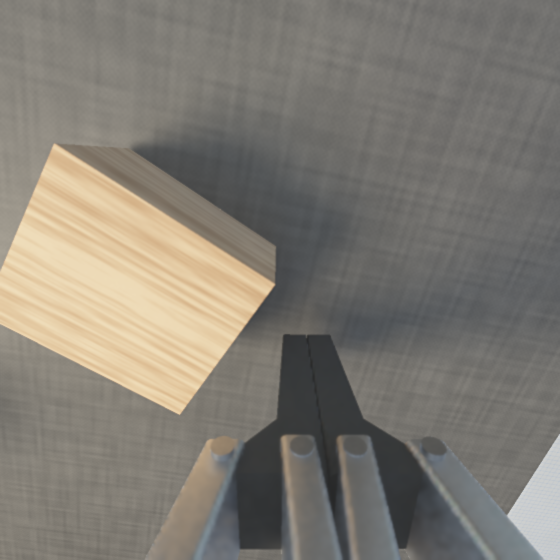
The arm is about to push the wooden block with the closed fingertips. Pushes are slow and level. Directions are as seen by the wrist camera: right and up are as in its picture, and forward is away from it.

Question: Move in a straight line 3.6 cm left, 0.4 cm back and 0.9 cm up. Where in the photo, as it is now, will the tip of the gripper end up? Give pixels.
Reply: (197, 337)

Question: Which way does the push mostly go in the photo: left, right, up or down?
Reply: left

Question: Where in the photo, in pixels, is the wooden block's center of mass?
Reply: (152, 274)

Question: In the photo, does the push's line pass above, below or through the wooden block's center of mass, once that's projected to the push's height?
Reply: Below it

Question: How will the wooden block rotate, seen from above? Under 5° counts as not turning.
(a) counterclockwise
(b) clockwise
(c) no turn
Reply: b

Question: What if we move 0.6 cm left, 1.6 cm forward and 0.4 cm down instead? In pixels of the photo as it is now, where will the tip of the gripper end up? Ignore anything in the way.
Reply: (288, 362)

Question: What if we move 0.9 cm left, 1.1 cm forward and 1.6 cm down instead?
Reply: (279, 398)
